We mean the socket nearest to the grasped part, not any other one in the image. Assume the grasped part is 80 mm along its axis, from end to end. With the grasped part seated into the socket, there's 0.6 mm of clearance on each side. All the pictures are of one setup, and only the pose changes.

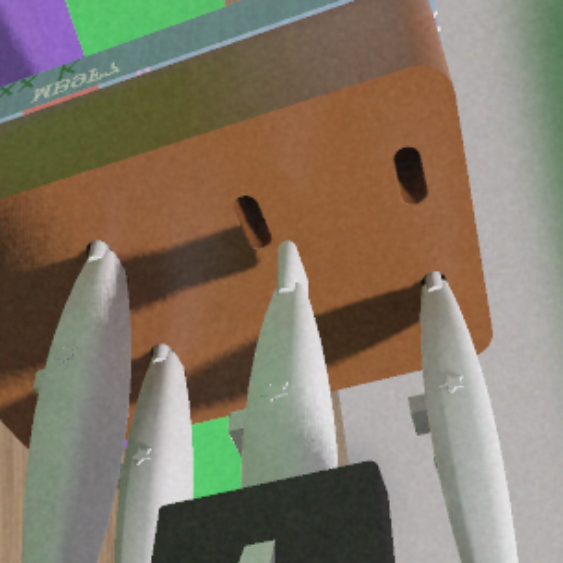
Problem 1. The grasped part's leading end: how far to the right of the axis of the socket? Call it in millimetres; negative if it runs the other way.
6.6
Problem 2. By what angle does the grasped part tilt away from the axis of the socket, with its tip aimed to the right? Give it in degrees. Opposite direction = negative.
1.9
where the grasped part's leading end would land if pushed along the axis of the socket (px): (291, 226)
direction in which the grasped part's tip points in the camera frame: [0.00, -0.74, 0.67]

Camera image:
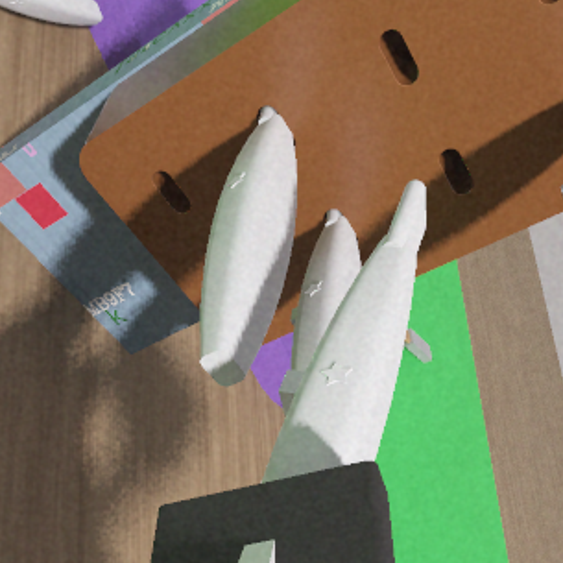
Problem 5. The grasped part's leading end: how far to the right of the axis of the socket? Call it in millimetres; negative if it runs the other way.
3.3
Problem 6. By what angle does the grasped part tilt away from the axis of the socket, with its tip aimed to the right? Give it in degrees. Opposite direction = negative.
13.2
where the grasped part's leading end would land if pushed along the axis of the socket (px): (417, 67)
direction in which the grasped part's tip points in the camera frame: [0.31, -0.82, 0.48]

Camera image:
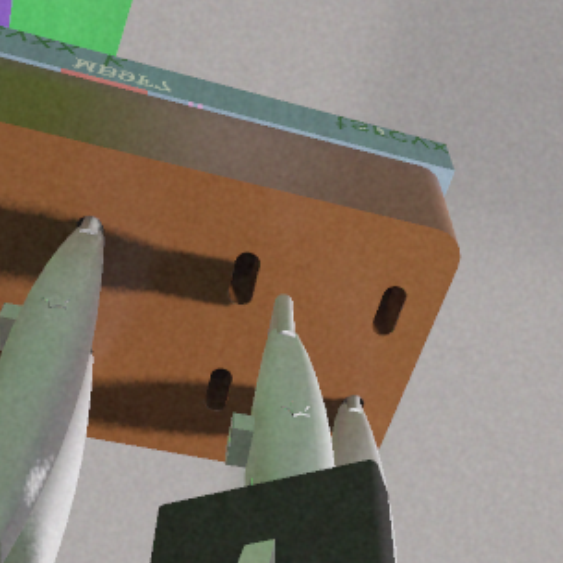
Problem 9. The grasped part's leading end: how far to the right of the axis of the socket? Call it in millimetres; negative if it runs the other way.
6.5
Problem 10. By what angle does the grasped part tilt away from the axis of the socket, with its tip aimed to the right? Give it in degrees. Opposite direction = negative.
-1.5
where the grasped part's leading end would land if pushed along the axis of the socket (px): (280, 288)
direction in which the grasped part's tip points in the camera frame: [-0.04, -0.62, 0.78]

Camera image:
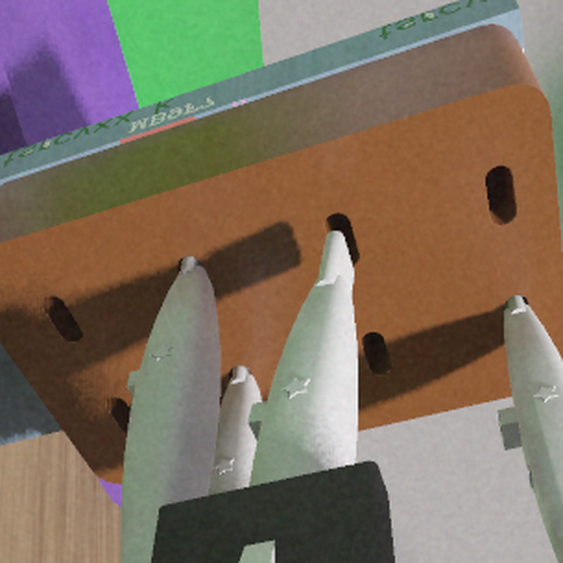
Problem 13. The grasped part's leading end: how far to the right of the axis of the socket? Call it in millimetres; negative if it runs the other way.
-0.4
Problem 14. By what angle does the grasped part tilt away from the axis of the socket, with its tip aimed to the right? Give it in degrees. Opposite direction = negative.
7.4
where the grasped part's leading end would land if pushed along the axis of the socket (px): (338, 221)
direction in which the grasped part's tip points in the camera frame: [0.13, -0.76, 0.64]

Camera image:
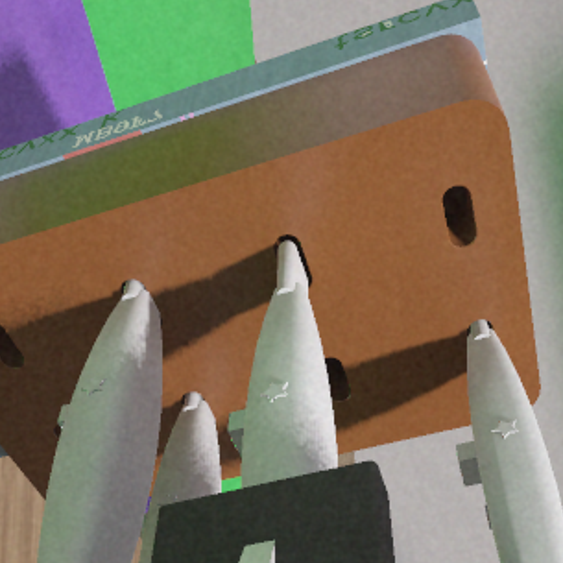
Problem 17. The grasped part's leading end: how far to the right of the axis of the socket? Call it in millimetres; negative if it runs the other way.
0.0
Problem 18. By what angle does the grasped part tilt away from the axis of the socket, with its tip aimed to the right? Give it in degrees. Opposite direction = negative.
0.0
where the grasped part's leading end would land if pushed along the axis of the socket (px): (293, 264)
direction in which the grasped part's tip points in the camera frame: [0.00, -0.74, 0.67]

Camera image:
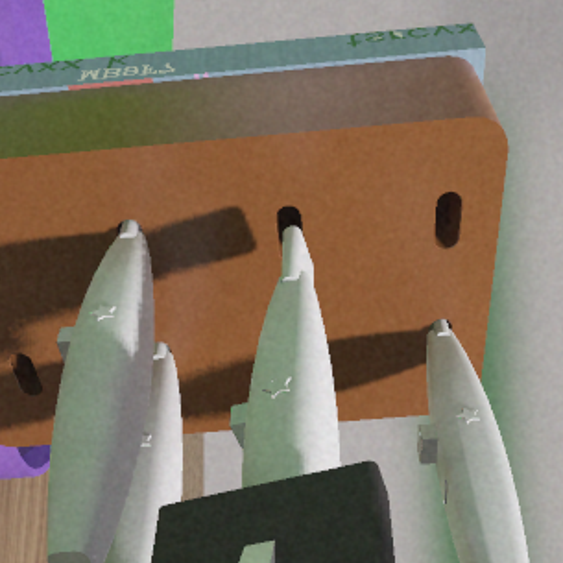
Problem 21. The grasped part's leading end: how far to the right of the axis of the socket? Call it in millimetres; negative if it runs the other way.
1.3
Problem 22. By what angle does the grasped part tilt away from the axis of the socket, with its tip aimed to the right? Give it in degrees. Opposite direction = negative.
3.0
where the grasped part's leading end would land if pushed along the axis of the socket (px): (296, 216)
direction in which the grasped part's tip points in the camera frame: [0.01, -0.77, 0.64]

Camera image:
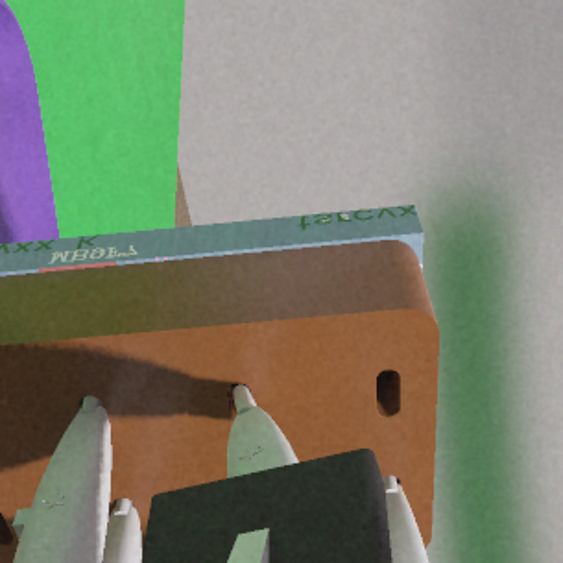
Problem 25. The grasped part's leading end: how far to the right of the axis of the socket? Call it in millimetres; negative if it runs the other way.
1.4
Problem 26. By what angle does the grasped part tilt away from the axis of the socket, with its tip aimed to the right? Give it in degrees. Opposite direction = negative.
-5.4
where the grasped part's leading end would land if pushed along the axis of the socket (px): (248, 400)
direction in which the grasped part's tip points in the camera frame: [-0.14, -0.40, 0.91]

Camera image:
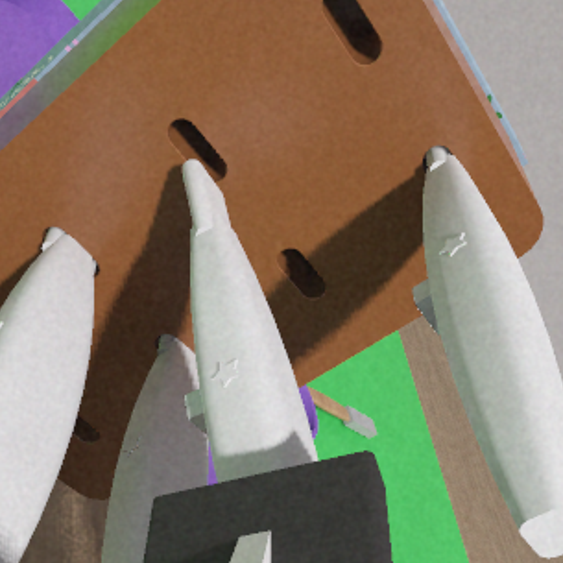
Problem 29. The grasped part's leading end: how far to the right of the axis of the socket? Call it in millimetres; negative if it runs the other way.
1.3
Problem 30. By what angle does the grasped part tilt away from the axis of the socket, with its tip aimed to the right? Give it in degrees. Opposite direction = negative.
-14.6
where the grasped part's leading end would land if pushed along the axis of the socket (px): (203, 173)
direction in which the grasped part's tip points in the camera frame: [-0.21, -0.86, 0.46]
